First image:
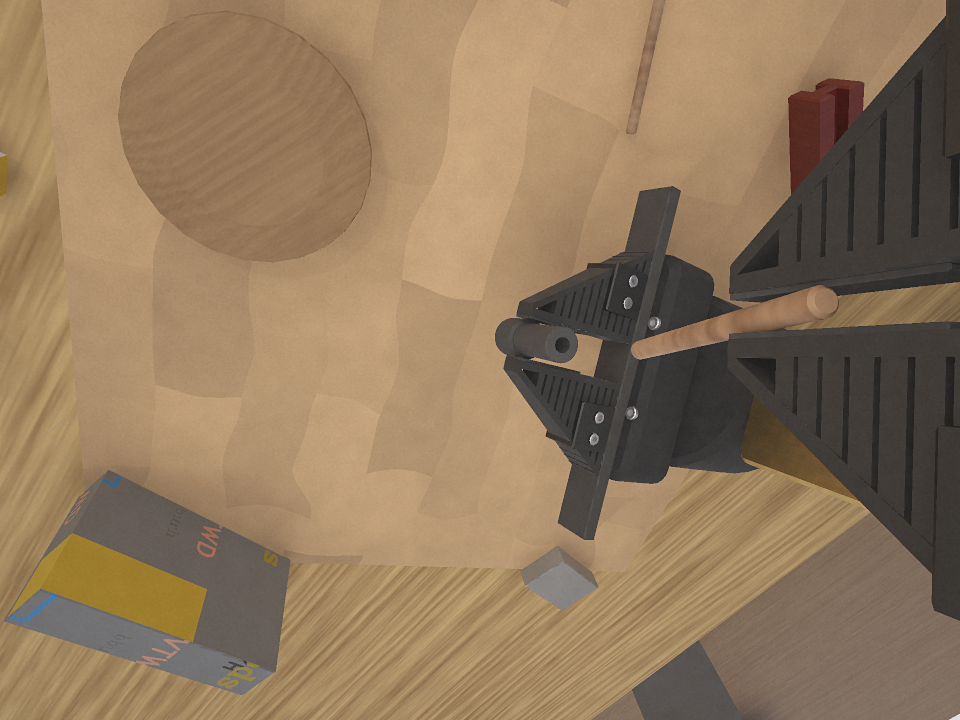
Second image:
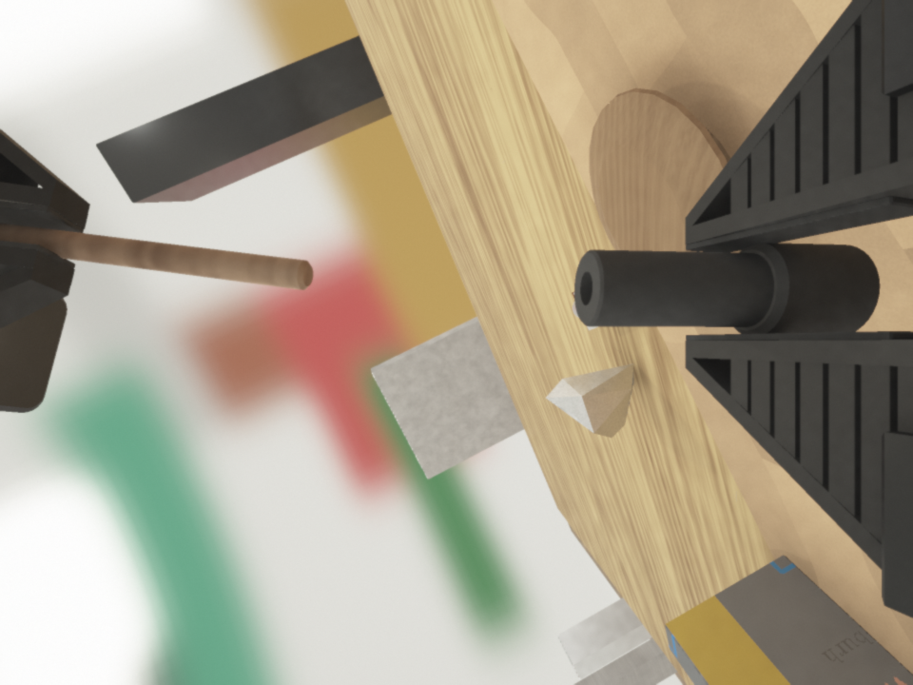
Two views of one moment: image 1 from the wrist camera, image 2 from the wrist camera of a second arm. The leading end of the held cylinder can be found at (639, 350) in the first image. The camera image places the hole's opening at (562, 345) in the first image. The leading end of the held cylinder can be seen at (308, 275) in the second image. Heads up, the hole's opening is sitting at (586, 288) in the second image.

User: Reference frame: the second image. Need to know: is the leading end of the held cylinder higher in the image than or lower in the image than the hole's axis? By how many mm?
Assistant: Higher, 1.3 mm
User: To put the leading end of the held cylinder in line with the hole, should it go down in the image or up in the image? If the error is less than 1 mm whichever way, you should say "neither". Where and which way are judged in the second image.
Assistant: Down
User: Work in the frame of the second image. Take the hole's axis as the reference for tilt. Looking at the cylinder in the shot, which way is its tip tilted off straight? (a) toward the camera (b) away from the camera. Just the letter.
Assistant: a
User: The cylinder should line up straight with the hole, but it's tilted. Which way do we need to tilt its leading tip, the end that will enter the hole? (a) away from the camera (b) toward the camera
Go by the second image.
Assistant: a
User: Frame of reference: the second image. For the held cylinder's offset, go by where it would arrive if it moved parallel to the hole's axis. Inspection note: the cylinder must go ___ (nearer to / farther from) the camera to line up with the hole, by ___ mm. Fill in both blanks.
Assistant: Nearer to, 1.9 mm
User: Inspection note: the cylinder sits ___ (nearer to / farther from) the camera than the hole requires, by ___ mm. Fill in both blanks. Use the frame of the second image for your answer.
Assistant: Farther from, 1.9 mm
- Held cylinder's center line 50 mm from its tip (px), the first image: (795, 308)
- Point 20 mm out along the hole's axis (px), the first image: (598, 351)
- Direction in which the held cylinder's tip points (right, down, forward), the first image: [-0.10, 0.09, 0.99]
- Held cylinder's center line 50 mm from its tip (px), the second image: (6, 237)
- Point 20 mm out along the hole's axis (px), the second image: (447, 286)
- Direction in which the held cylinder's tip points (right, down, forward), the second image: [0.98, 0.14, -0.15]
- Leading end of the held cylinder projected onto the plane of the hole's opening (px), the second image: (581, 279)
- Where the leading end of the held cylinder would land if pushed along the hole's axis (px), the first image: (558, 338)
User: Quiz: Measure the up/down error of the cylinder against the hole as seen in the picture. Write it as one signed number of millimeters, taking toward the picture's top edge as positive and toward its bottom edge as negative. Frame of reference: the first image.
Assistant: +1.7 mm
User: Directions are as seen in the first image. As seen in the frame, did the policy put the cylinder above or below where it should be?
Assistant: Above
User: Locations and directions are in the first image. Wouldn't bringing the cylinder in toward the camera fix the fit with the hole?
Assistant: No
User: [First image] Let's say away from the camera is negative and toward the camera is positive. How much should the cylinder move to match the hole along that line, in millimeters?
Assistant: -1.6 mm
